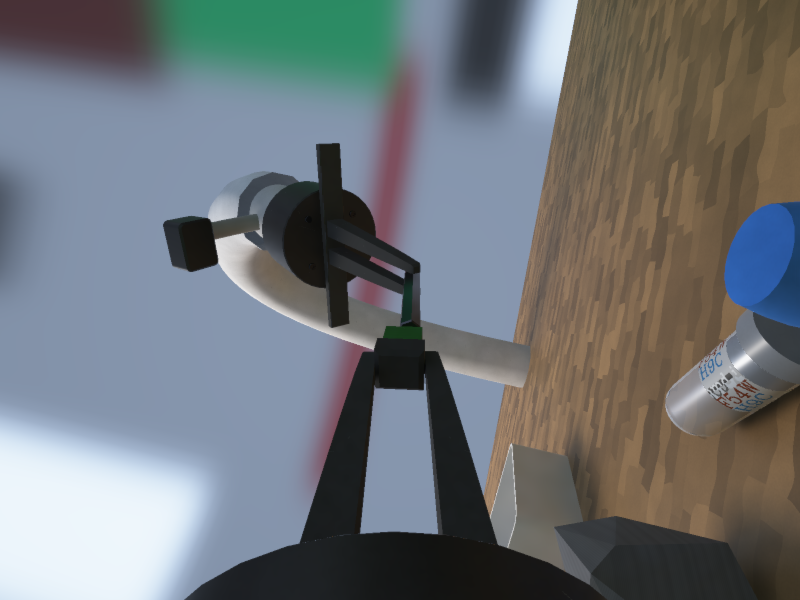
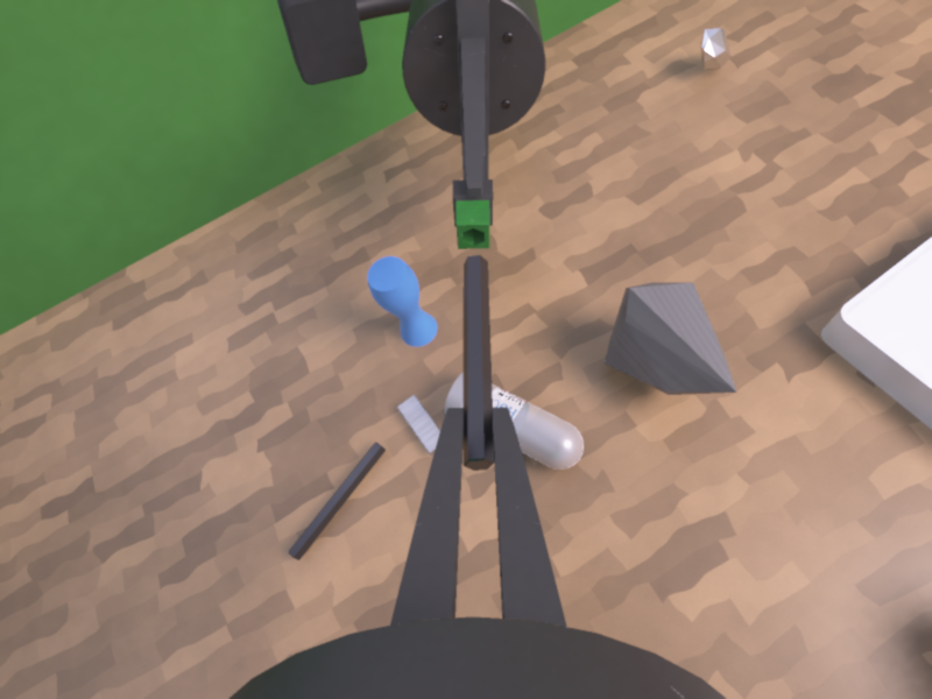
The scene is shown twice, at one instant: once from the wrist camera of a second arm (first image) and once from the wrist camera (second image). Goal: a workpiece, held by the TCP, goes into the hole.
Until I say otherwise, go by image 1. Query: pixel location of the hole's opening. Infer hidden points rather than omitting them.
(404, 340)

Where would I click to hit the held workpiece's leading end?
(409, 330)

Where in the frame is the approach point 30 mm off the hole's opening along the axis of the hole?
(410, 311)

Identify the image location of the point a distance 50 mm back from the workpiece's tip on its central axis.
(411, 289)

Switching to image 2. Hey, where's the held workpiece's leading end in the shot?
(475, 262)

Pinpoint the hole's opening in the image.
(473, 237)

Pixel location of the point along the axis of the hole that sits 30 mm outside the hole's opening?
(474, 300)

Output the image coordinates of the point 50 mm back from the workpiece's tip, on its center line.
(477, 375)

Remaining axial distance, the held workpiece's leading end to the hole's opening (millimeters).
11 mm

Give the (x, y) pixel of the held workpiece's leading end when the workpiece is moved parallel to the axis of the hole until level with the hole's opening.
(475, 239)

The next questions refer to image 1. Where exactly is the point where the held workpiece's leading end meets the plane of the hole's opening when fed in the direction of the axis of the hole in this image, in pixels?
(407, 342)

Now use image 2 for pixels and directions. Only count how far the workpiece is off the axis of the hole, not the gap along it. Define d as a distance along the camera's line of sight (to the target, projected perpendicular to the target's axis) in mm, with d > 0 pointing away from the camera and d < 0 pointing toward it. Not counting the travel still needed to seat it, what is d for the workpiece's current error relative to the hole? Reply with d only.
1

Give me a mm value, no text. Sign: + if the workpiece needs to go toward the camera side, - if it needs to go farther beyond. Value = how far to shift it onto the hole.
1

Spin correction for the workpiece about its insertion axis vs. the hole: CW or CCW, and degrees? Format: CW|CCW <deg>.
CCW 21

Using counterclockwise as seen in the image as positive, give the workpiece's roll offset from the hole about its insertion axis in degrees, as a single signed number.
-21

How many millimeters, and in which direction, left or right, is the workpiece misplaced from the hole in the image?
1 mm, right

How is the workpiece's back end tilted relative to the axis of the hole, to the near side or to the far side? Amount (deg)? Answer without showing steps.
Near side, 3°

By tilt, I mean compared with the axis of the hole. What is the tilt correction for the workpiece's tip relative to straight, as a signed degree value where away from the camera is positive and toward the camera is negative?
-3°

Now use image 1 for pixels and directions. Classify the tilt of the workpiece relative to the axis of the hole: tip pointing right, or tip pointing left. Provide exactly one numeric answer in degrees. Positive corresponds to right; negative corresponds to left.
3

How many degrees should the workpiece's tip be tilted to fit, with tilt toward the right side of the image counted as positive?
-3°
